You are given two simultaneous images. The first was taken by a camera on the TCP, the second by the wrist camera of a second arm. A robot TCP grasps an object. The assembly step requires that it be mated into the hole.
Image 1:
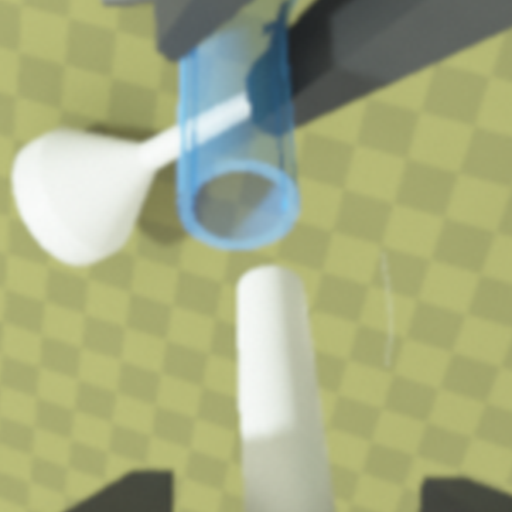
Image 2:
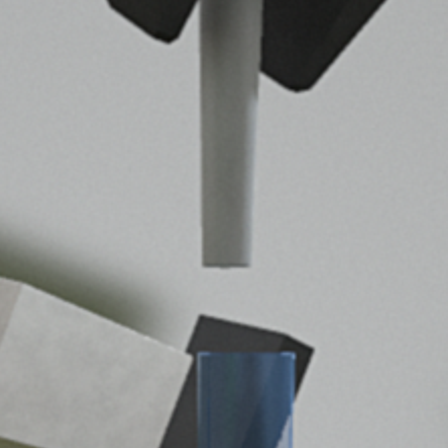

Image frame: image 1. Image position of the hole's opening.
x=238, y=206
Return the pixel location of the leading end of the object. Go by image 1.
x=270, y=290
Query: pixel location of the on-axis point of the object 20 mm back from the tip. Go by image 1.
x=285, y=459
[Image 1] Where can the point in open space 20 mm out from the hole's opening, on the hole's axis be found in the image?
x=243, y=357
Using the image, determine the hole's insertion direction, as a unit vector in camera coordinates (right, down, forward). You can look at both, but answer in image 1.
[0.02, -0.73, 0.68]
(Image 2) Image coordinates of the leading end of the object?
x=226, y=266
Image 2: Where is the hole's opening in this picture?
x=245, y=353
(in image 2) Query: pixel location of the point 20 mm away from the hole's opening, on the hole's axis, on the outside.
x=247, y=193
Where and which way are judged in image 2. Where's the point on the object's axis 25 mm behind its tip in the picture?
x=229, y=54
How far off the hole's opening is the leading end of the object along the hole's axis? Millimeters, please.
10.9 mm
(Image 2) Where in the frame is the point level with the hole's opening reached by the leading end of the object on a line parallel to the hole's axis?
x=225, y=353
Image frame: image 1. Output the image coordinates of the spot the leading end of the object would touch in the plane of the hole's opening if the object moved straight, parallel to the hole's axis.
x=266, y=212
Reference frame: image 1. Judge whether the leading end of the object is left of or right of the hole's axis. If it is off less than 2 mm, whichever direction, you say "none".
Right
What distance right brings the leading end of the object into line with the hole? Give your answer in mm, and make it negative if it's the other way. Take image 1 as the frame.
-2.8
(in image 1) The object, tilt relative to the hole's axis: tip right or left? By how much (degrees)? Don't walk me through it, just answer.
Left, 1°
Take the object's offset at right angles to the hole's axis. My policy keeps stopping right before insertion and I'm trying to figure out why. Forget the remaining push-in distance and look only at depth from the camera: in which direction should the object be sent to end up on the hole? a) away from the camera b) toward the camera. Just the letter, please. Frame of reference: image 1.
b
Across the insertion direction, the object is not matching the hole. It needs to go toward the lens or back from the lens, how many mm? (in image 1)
Toward the lens, 1.1 mm.
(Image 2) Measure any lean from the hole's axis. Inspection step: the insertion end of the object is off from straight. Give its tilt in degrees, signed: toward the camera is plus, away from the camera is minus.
-2°
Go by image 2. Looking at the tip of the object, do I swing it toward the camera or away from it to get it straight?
Toward
